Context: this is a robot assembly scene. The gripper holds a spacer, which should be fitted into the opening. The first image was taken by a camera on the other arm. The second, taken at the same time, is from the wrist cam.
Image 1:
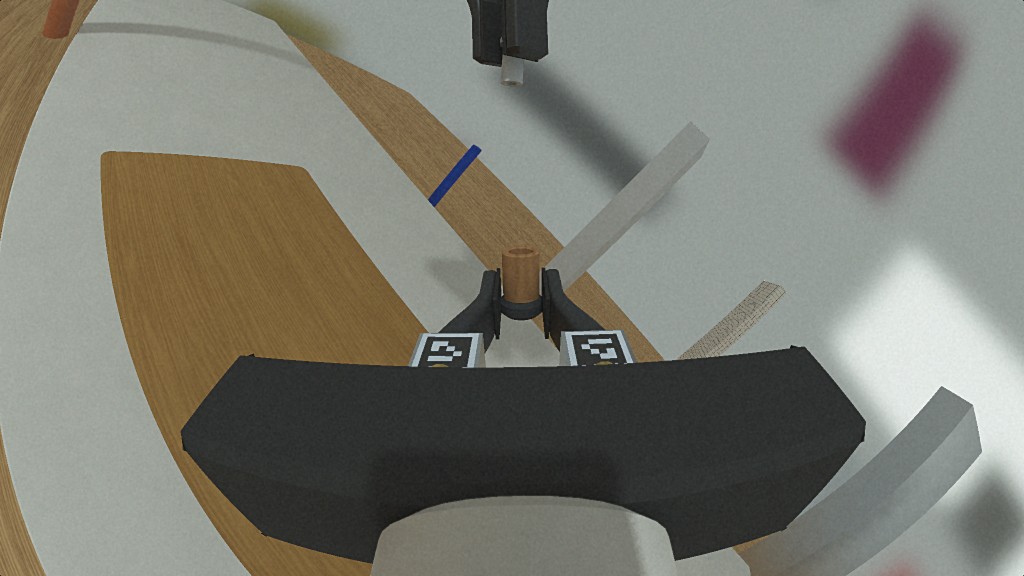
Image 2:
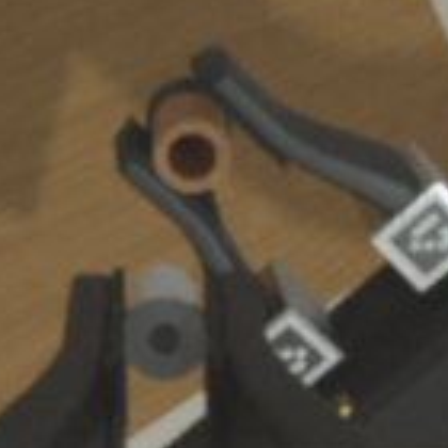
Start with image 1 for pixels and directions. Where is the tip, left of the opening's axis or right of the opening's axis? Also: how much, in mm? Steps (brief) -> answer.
Tip at (511, 83), opening at (520, 250)
Gap along the axis ≈ 58.3 mm
Pushed straight in, it lands at (515, 246)
Its miss has a component of 4.9 px left
Scale that way ≈ 2.8 px/mm
Offset = 4.9 / 2.8 = 1.8 mm
Final answer: 1.8 mm left

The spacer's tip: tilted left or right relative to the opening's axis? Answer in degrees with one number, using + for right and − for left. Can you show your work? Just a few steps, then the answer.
Tip at (511, 83)
10 mm back along its center line: (513, 57)
If it were straight, that would be at (510, 56)
The difference has a component of 2.9 px right
At about 2.95 px/mm, that's 2.9 / 2.95 = 1.0 mm
Its tail end leans asin(1.0 / 10) = 6° that way, so its tip points left
Final answer: -6

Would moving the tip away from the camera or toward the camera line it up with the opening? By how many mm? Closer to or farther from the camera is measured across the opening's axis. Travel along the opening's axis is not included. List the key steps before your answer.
Image 1: tip at (511, 83), opening at (520, 250)
Image 2: tip at (164, 292), opening at (191, 157)
Let g be the gap along the axis, d the offset away from image 1's camera, and s the offset to the right in image 1
s ≈ -1.8 mm
In image 1 it looks 57.5 mm out along the axis: 0.96 g + 0.28 d = 57.5
In image 2 it looks 16.7 mm out along the axis: 0.34 g - 0.72 d - 0.6 s = 16.7
Solving: g = 58.2 mm, d = 5.8 mm
Final answer: 5.8 mm toward

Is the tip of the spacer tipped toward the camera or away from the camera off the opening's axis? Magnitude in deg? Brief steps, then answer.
If it were straight, the spacer would be seen about 100° from end-on
It's seen about 105° from end-on
Its tail end leans 105 - 100 = 5° away from the camera, so its tip points toward the camera
Final answer: 5 degrees toward
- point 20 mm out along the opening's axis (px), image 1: (519, 193)
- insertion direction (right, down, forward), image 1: [0.03, 0.92, 0.38]
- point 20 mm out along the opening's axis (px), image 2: (195, 200)
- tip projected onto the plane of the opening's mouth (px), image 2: (161, 142)
